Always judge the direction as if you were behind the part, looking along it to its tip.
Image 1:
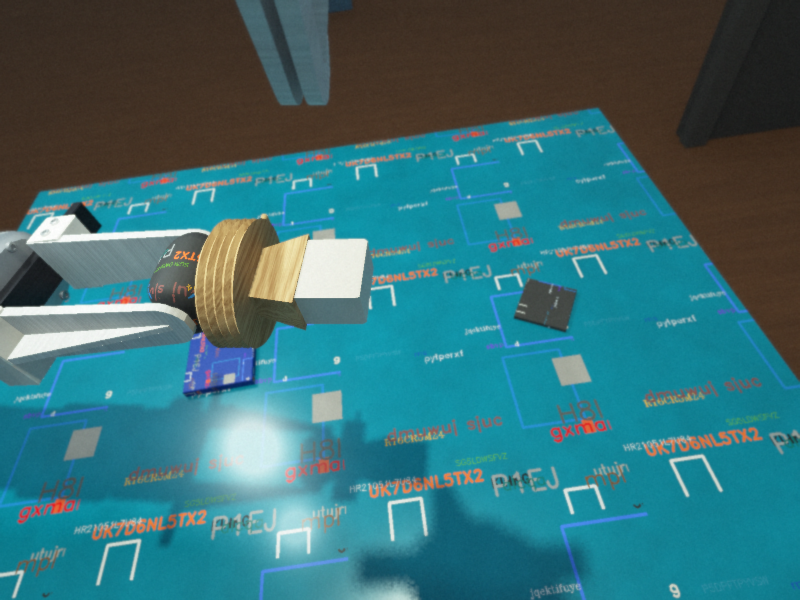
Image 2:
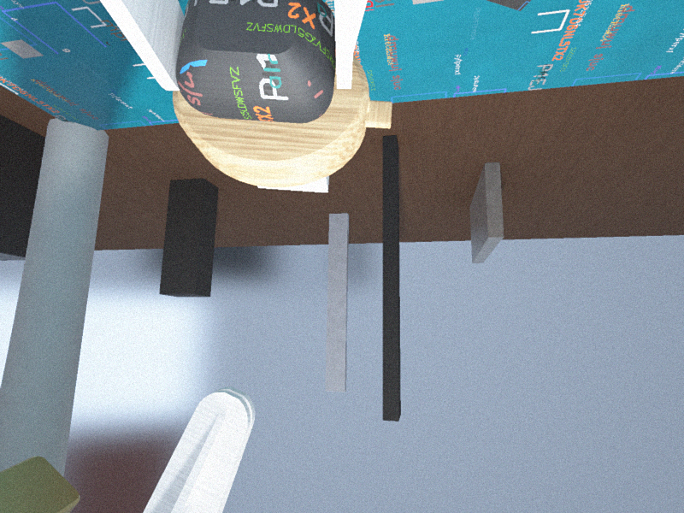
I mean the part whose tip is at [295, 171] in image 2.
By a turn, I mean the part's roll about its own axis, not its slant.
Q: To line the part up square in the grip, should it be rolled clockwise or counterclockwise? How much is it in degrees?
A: counterclockwise, 5°
